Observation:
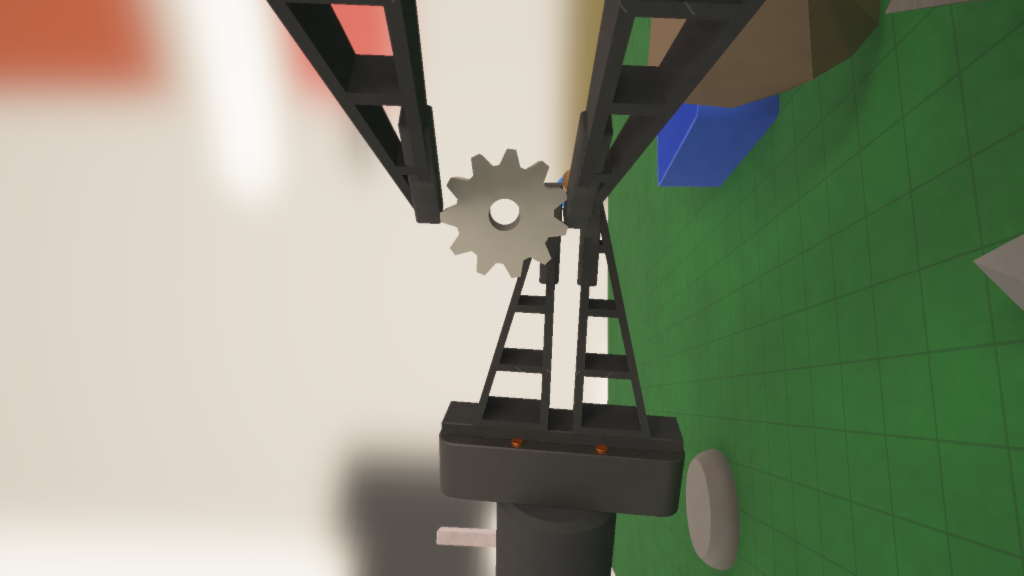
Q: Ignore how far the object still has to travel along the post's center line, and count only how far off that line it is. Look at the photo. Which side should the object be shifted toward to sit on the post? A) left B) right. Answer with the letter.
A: B
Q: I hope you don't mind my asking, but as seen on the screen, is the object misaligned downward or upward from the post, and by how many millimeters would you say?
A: Downward, 9.3 mm
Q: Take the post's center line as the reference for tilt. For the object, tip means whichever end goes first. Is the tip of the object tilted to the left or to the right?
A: The tip is tilted to the left.
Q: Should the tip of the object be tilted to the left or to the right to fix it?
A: The tip should be tilted to the right.
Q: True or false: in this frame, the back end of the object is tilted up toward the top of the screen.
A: False
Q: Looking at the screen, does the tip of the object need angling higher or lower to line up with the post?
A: Lower
